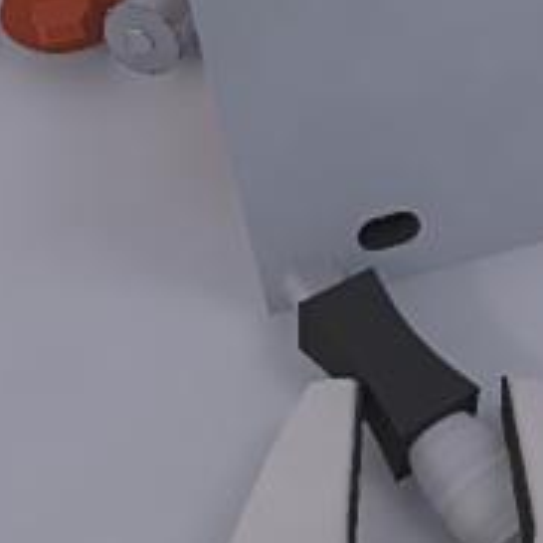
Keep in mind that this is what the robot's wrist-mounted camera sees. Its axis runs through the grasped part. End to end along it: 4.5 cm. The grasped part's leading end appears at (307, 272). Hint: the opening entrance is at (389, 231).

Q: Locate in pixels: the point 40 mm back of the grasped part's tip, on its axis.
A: (490, 499)
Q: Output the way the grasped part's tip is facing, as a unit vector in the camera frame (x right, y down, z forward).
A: [-0.58, -0.49, 0.65]
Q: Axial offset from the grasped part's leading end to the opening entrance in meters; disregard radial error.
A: 0.0037 m
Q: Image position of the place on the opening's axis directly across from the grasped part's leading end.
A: (395, 247)
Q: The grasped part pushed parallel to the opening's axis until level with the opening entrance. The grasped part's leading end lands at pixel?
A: (303, 255)
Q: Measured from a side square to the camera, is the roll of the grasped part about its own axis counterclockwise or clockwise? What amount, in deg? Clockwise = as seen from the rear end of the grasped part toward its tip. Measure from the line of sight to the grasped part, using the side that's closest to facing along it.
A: Clockwise, 24°
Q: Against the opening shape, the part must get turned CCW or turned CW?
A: CCW
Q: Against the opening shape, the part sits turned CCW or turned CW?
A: CW
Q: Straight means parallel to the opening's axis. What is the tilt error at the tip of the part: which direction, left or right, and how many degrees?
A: Left, 19°
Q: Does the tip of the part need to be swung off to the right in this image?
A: Yes.
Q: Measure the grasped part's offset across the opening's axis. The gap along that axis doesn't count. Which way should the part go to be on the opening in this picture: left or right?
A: right
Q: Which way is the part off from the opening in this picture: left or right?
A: left
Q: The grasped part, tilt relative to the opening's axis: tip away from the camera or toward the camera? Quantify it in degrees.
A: Toward, 11°
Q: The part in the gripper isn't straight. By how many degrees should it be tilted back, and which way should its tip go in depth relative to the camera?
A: 11°, tip away from the camera
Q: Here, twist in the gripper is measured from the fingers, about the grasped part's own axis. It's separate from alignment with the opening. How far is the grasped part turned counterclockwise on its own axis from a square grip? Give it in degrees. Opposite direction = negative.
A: -3
